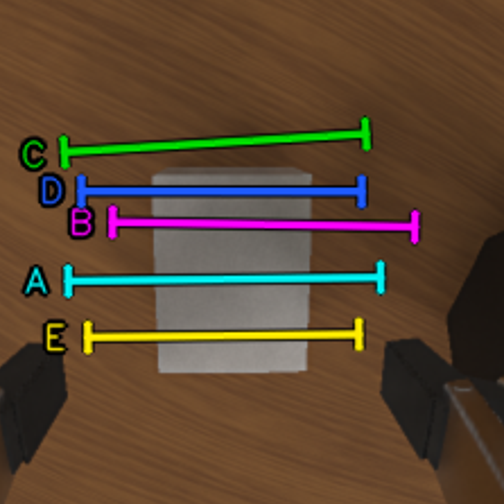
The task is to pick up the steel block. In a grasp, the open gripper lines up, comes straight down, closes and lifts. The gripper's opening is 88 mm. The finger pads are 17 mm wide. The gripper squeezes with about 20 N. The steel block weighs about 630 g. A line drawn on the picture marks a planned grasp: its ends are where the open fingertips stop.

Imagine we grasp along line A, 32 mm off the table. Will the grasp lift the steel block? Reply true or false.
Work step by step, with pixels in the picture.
Open fingertips: (68, 281) and (380, 277)
Way in: clear.
The fingers overlap it by 4 mm from their tips.
Width at the pads: 40 mm
Once gripped, the pads press on it head-on.
Weight: about 630 g
Center of mass: (231, 263), 2 mm horizontally from the middle of where it's gripped
The pads can hold that.
Answer: true
